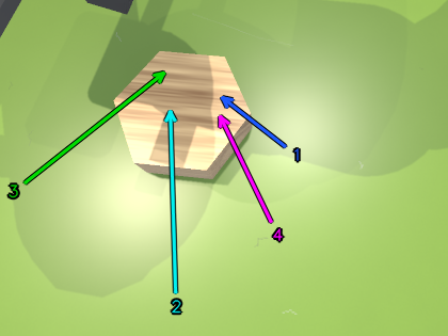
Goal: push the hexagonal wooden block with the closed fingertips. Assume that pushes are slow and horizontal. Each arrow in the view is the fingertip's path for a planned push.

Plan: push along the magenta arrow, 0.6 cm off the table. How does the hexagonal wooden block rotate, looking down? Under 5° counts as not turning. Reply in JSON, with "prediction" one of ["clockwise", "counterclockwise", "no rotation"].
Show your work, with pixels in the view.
The push goes from (270, 221) to (220, 117).
In the view, it goes mostly up.
The center of mass is at (185, 114).
The push's line passes right of the center of mass.
Pushing up, right of the center of mass, turns it counterclockwise.
Answer: {"prediction": "counterclockwise"}
